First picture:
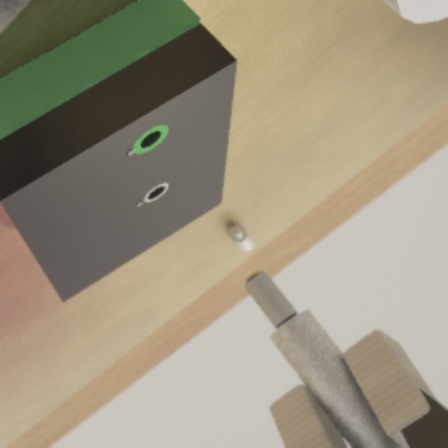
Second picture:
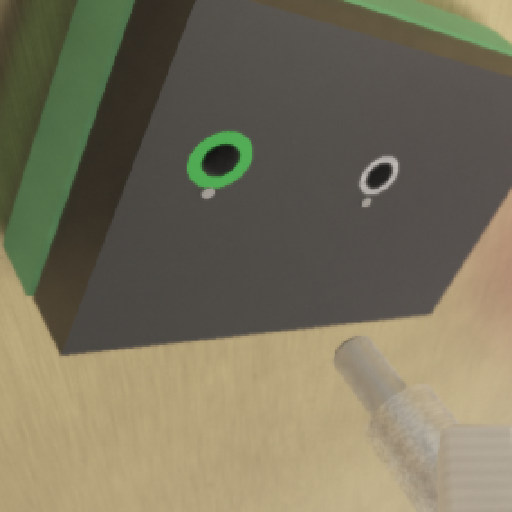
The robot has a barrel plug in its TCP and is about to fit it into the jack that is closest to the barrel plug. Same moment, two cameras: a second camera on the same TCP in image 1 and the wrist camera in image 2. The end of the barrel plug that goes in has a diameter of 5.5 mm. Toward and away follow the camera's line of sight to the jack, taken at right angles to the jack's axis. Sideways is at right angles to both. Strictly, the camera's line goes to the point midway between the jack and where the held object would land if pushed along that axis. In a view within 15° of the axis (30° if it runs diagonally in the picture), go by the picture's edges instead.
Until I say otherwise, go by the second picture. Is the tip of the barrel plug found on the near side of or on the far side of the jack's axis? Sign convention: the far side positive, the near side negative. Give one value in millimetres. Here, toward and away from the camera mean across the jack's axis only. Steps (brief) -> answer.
The second picture: tip at (348, 347), jack at (220, 160)
The first picture: tip at (252, 276), jack at (150, 139)
Let g be the gap along the axis, d the offset away from the second picture's camera, and s the offset to the right in the second picture
s ≈ -1.7 mm
In the second picture it looks 27.1 mm out along the axis: 0.7 g + 0.71 d + 0.01 s = 27.1
In the first picture it looks -0.6 mm across the axis (right is positive): -0.81 d + 0.59 s = -0.6
Solving: g = 39.2 mm, d = -0.5 mm
Answer: -0.5
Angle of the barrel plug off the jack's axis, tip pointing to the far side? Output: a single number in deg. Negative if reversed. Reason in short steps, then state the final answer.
If it were straight, the barrel plug would be seen about 61° from end-on
It's seen about 61° from end-on
Its rear end leans 61 - 61 = 0°
Answer: 0
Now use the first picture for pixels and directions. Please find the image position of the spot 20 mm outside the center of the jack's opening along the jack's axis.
(200, 203)
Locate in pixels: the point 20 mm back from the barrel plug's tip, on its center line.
(321, 365)
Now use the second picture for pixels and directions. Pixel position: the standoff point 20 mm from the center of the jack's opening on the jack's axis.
(285, 243)
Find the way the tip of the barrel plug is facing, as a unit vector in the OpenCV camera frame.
[-0.60, -0.63, 0.49]
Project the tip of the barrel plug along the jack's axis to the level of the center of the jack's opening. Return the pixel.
(209, 164)
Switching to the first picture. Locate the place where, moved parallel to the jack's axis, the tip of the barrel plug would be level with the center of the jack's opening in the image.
(147, 138)
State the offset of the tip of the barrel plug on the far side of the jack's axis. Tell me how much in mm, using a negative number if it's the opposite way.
-1.7
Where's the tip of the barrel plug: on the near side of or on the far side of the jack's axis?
Near side
